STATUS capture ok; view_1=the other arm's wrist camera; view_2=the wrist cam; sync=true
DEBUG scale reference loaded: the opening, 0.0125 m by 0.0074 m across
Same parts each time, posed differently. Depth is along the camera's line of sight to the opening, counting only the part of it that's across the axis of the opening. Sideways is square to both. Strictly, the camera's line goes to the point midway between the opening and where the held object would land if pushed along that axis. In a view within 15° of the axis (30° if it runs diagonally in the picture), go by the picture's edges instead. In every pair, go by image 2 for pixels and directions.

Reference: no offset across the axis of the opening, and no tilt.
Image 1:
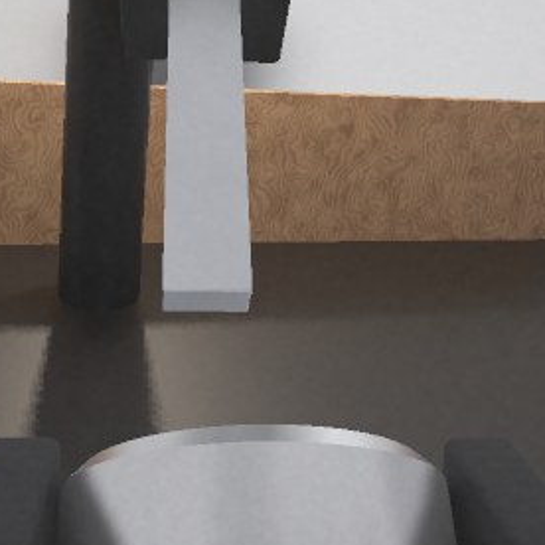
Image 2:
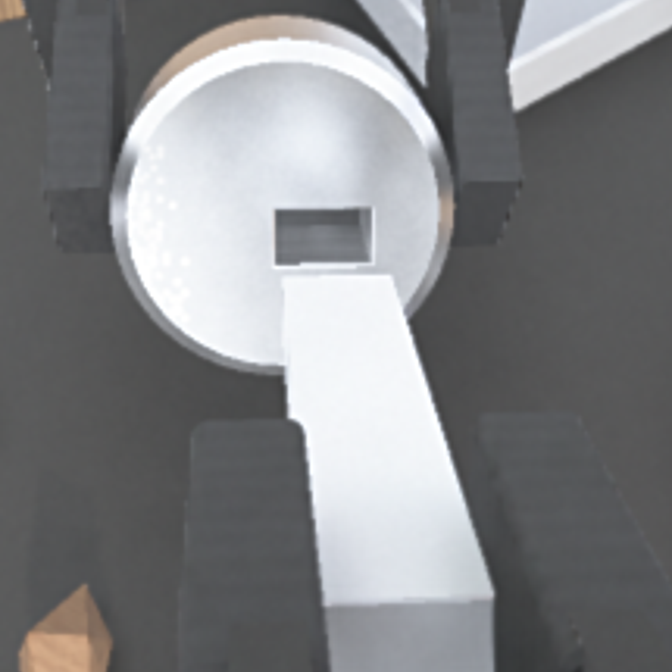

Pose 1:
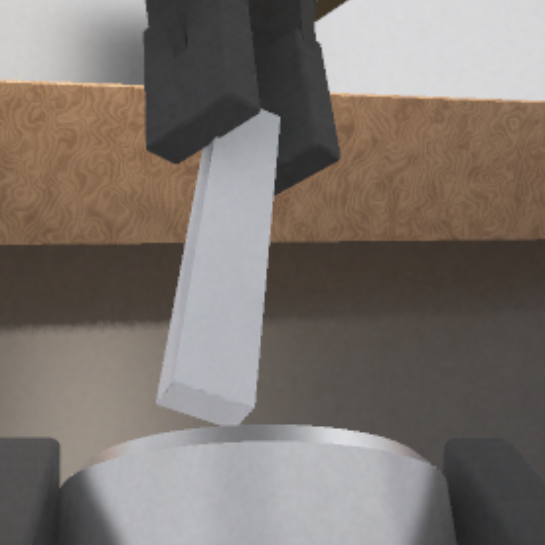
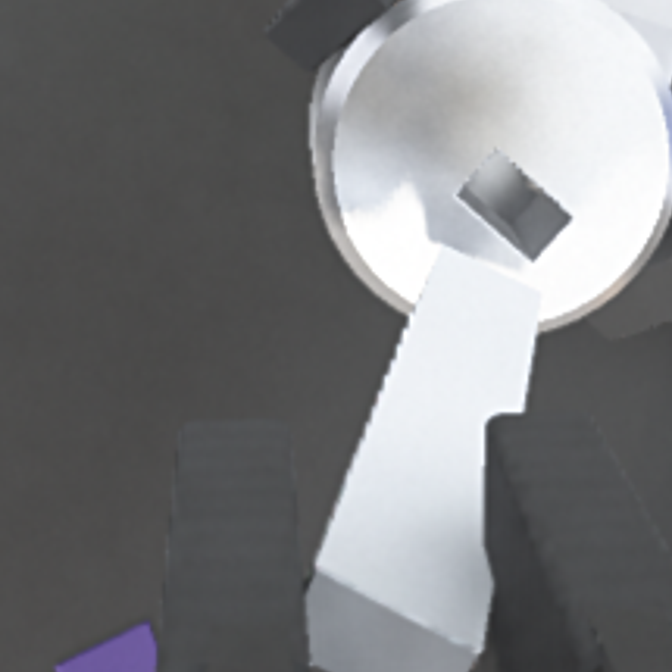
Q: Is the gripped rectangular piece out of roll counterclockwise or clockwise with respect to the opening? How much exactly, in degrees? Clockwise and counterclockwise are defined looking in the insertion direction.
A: Counterclockwise, 19.3°
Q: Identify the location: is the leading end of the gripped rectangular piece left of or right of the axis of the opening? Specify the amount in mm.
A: Left, 8.3 mm
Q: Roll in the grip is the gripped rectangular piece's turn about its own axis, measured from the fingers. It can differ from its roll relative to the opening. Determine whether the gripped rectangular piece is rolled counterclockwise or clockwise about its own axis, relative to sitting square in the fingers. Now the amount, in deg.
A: Clockwise, 22.1°
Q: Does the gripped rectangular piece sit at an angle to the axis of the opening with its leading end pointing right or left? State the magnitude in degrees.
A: Right, 14.6°
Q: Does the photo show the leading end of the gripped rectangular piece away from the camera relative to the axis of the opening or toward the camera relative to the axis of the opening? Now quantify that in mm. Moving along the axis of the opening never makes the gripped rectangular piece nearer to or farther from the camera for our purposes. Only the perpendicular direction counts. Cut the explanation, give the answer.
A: Away, 2.9 mm

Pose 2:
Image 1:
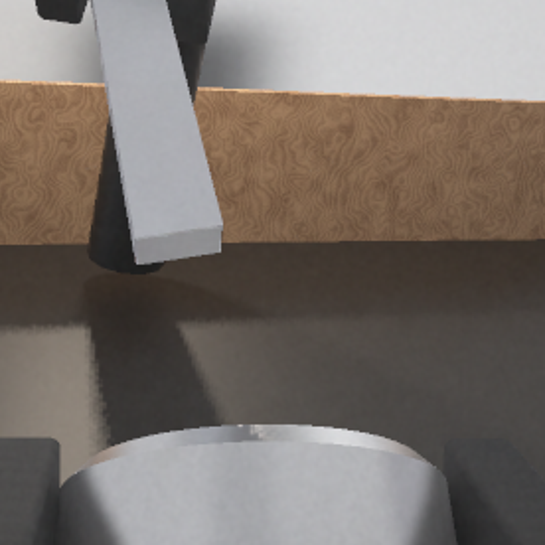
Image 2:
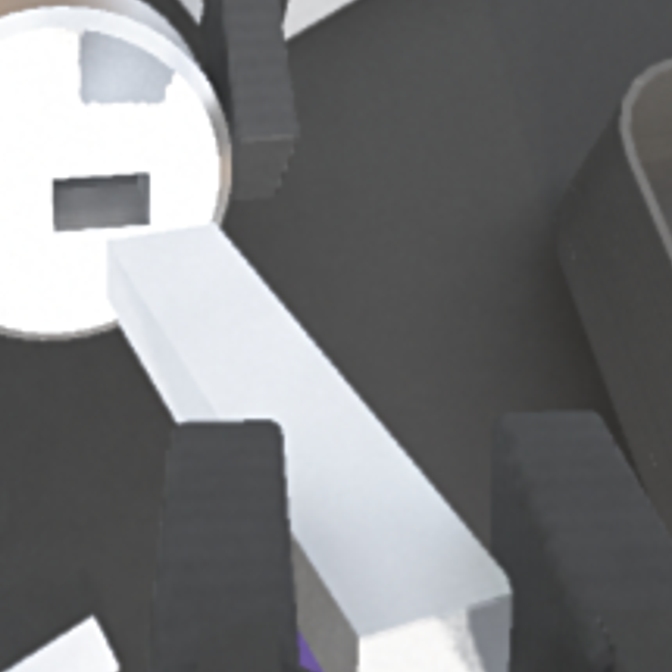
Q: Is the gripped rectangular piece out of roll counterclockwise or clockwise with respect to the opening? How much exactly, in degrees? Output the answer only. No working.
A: 0.0°
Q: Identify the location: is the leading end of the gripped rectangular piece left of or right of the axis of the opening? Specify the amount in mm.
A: Right, 4.7 mm
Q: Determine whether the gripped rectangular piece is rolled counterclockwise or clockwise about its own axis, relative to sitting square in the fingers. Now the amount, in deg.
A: Clockwise, 1.5°
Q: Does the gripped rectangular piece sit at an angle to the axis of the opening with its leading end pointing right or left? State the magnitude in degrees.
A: Left, 9.6°
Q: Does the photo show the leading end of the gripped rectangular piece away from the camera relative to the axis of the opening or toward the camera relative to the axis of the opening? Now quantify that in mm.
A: Toward, 3.4 mm

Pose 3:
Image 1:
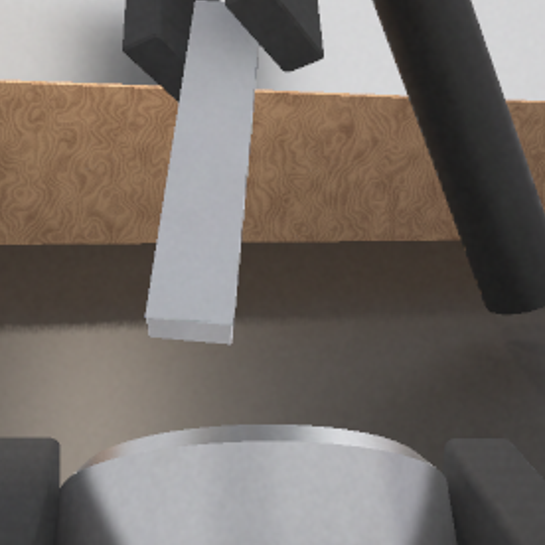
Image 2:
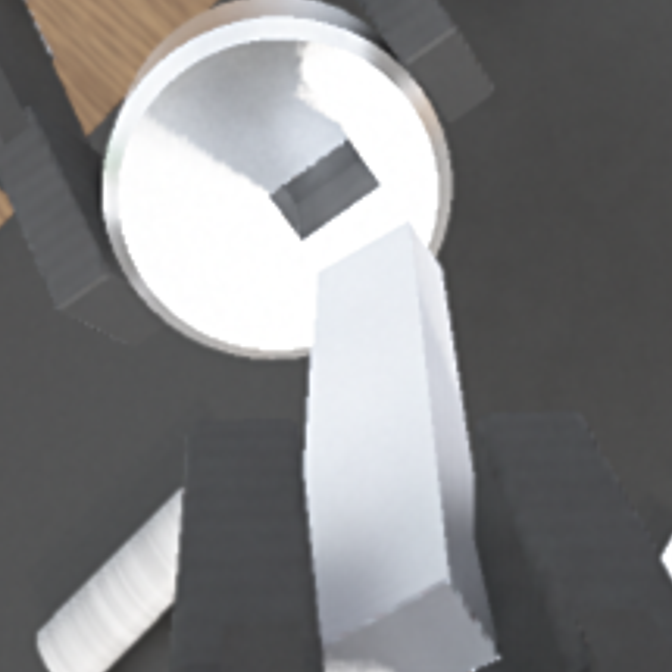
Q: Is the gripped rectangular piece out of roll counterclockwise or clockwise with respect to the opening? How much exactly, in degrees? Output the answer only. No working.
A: Clockwise, 3.7°
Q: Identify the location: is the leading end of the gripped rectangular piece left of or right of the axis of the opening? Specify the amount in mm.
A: Right, 3.7 mm
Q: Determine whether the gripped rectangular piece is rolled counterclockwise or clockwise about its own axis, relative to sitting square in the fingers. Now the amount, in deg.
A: Counterclockwise, 31.7°
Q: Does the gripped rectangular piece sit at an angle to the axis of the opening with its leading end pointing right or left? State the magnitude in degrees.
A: Right, 5.7°
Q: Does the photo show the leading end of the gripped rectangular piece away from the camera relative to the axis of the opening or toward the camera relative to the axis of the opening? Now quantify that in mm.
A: Away, 3.7 mm

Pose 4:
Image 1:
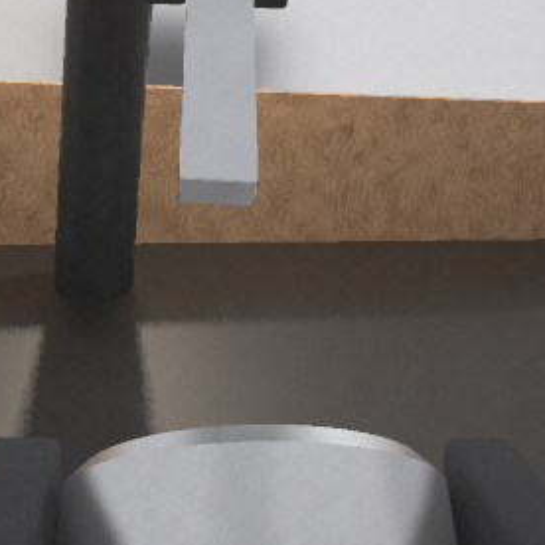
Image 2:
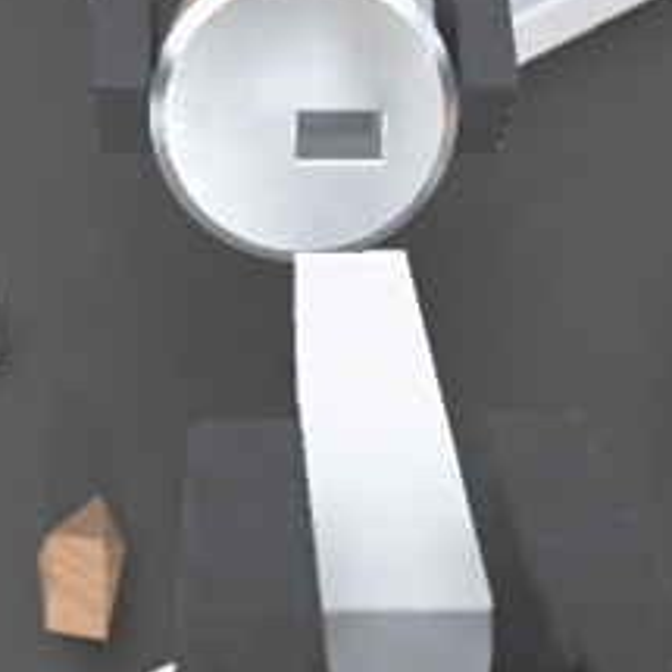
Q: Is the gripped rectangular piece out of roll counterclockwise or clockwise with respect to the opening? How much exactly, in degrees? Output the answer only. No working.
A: Counterclockwise, 1.0°
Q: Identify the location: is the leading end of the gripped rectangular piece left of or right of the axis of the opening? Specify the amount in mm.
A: Left, 3.4 mm
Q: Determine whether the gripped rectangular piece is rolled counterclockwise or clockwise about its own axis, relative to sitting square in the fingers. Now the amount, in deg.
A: 0.0°
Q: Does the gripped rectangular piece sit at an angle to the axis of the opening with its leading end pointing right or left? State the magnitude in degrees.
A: Right, 2.1°
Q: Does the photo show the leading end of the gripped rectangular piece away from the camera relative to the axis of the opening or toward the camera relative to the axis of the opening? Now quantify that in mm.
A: Away, 4.2 mm
